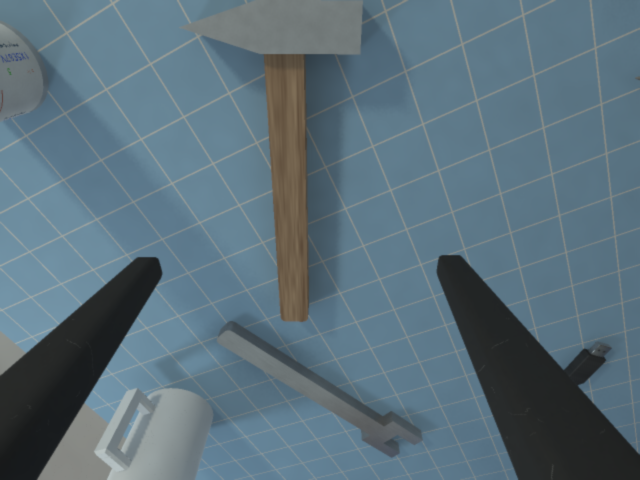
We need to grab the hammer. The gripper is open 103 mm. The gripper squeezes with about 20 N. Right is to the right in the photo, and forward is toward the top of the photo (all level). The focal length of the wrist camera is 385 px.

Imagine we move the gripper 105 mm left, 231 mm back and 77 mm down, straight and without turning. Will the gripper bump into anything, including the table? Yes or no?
Yes

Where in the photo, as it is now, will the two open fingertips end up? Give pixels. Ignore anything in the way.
(130, 437) and (249, 438)

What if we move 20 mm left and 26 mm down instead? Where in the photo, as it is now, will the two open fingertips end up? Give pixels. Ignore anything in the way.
(138, 232) and (375, 230)

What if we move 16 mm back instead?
(169, 300) and (430, 300)
